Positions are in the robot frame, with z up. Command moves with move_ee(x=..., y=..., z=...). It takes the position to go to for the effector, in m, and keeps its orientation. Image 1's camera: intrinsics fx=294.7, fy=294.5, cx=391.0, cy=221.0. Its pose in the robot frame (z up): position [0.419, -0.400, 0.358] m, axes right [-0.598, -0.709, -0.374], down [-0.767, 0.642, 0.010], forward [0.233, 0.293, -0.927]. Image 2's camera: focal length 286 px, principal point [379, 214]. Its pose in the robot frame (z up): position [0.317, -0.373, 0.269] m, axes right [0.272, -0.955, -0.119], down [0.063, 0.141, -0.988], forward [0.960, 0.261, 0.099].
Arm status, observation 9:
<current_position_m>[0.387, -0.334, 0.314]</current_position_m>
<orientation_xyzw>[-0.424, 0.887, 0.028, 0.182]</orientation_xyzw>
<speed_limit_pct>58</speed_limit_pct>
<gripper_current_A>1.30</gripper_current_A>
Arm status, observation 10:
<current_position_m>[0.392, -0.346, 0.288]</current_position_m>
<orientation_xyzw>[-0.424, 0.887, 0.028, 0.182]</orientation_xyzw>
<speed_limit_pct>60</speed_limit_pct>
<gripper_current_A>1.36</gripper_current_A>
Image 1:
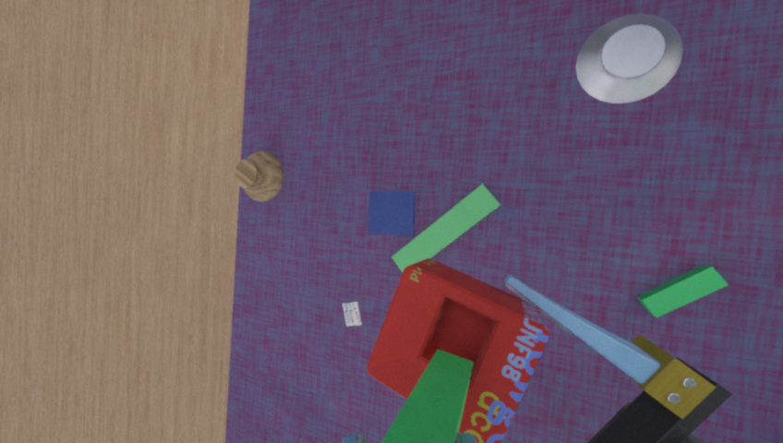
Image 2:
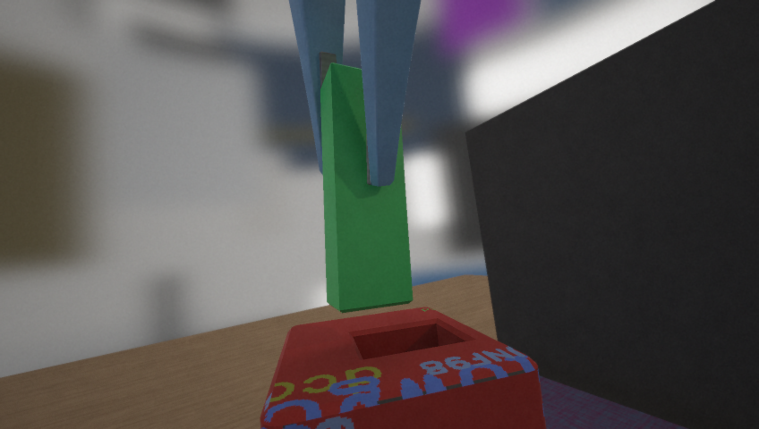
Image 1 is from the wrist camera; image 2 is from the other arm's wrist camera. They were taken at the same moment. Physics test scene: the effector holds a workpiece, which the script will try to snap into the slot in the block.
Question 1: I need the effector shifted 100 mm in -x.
move_ee(x=0.292, y=-0.346, z=0.288)

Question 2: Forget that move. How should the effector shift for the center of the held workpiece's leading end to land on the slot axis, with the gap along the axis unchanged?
move_ee(x=0.400, y=-0.353, z=0.288)

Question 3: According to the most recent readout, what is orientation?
[-0.424, 0.887, 0.028, 0.182]

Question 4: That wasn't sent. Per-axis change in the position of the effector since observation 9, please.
[0.005, -0.012, -0.026]
